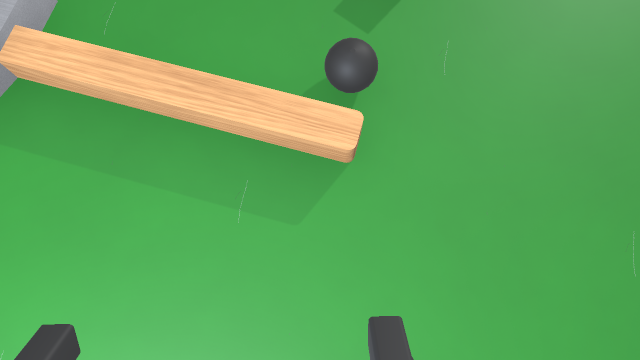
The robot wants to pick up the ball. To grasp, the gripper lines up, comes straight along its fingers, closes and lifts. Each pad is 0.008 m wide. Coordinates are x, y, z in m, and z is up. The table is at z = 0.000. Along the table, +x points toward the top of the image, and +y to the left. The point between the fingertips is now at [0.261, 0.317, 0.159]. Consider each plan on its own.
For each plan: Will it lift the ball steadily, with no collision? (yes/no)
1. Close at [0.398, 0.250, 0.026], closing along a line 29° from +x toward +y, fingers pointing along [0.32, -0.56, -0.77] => no
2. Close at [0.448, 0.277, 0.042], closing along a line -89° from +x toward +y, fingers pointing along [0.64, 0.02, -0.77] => no
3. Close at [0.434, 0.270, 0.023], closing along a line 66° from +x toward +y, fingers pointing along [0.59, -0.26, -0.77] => yes
